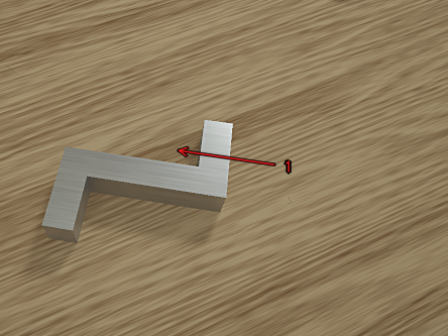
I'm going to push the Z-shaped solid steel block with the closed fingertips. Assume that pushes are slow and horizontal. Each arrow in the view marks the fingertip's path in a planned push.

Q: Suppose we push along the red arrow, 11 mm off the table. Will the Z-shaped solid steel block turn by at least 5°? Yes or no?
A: Yes
